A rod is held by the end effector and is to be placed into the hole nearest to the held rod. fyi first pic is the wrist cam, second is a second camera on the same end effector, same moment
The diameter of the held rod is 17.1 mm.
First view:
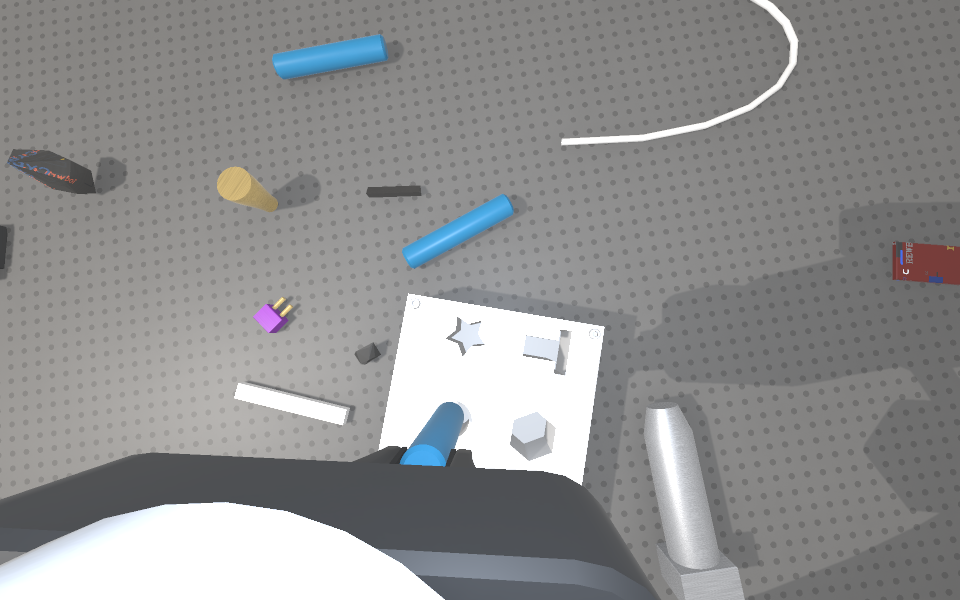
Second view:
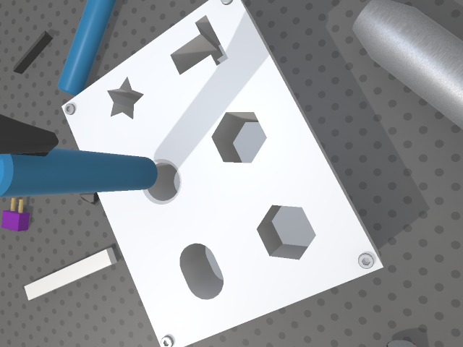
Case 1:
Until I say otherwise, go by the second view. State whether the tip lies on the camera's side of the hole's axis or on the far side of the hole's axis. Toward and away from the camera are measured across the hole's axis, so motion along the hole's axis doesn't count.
Far side
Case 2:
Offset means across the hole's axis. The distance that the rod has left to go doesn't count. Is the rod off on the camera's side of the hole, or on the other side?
the other side
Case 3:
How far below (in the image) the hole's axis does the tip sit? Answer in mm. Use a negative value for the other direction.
-4.5
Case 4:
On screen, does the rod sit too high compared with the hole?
Yes
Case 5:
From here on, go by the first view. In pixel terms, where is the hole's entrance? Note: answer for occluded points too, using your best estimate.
(451, 421)
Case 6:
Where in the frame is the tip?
(449, 416)
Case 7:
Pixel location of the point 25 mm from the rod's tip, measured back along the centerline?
(444, 427)
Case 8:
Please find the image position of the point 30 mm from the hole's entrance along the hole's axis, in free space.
(445, 434)
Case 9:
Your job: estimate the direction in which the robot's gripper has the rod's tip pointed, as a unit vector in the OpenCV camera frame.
[0.03, 0.09, 1.00]
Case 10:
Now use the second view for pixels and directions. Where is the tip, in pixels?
(144, 173)
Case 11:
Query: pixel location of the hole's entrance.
(160, 181)
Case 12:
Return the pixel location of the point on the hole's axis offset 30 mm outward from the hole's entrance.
(128, 182)
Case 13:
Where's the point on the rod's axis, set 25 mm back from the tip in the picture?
(114, 172)
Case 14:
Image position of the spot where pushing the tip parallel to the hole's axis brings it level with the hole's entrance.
(156, 173)
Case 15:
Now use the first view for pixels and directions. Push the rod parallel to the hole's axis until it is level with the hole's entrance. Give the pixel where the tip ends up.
(451, 412)
